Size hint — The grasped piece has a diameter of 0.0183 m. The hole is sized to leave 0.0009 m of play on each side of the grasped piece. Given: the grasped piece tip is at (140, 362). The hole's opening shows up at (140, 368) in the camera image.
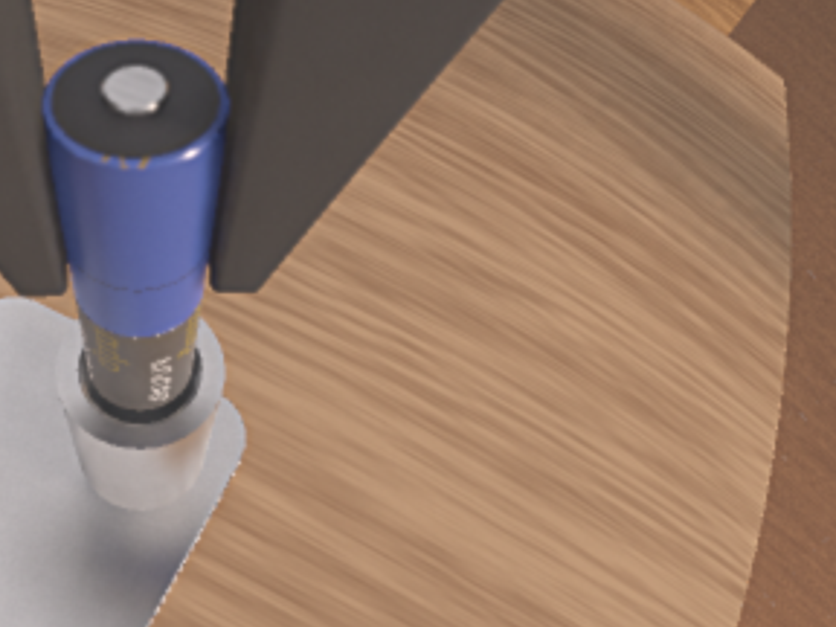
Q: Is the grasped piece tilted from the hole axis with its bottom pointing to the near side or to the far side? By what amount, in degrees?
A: 0°
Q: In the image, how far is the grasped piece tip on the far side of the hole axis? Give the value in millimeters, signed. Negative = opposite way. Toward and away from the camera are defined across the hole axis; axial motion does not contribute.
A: 0.7
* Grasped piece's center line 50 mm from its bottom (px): (136, 186)
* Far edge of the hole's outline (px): (139, 317)
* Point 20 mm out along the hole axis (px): (139, 315)
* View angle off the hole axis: 24°
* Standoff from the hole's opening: 1.1 mm
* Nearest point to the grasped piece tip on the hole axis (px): (139, 365)
